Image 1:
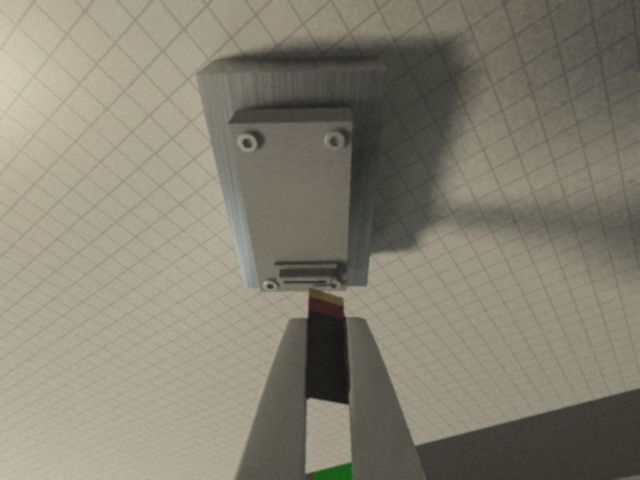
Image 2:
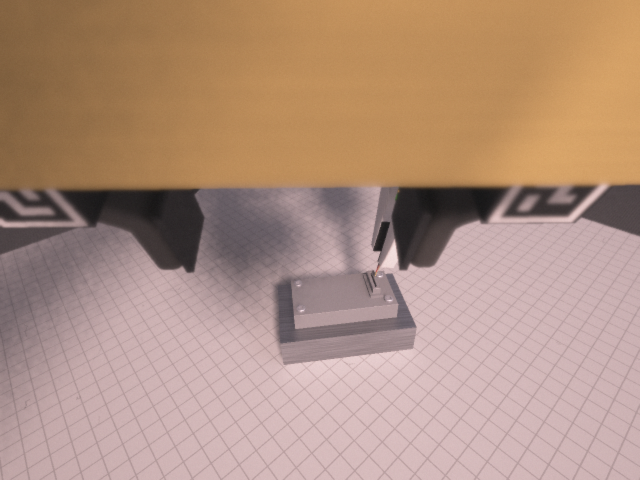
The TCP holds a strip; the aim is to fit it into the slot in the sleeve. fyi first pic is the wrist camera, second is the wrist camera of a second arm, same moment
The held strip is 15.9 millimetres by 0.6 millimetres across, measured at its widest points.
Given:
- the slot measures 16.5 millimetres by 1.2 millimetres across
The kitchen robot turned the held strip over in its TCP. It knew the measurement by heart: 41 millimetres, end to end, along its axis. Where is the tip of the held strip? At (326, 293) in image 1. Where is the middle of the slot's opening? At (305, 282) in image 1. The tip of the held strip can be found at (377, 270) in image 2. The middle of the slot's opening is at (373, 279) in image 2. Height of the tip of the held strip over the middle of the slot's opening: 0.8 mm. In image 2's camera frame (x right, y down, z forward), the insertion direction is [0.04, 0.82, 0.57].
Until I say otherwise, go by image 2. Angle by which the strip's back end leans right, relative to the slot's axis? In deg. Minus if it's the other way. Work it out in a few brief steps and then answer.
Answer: Tip at (377, 270)
10 mm back along its center line: (380, 260)
If it were straight, that would be at (378, 260)
The difference has a component of 2.1 px right
At about 1.36 px/mm, that's 2.1 / 1.36 = 1.5 mm
Its back end leans asin(1.5 / 10) = 9° that way, so its tip points left
Answer: 9
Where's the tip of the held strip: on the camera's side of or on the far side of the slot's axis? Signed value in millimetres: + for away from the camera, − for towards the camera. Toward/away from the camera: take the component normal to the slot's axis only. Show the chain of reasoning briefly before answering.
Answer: Image 2: tip at (377, 270), slot at (373, 279)
Image 1: tip at (326, 293), slot at (305, 282)
Let g be the gap along the axis, d the offset away from image 2's camera, and s the offset to the right in image 2
s ≈ 2.9 mm
In image 2 it looks 6.7 mm out along the axis: 0.76 g + 0.65 d = 6.7
In image 1 it looks 8.6 mm across the axis (right is positive): 0.98 d - 0.2 s = 8.6
Solving: g = 0.8 mm, d = 9.4 mm
Answer: 9.4
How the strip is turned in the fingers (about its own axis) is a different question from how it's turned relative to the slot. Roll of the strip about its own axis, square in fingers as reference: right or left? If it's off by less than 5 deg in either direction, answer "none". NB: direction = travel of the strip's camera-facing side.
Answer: Left
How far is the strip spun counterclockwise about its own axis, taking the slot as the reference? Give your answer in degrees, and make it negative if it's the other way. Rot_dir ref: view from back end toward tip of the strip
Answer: -30
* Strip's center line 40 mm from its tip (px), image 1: (327, 397)
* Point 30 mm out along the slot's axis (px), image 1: (302, 348)
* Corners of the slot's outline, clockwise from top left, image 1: (284, 281), (326, 281), (326, 283), (285, 283)
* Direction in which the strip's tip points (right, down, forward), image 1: [0.00, -0.74, 0.68]
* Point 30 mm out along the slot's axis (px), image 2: (375, 246)
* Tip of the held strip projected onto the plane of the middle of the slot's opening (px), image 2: (377, 271)
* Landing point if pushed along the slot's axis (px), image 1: (326, 291)
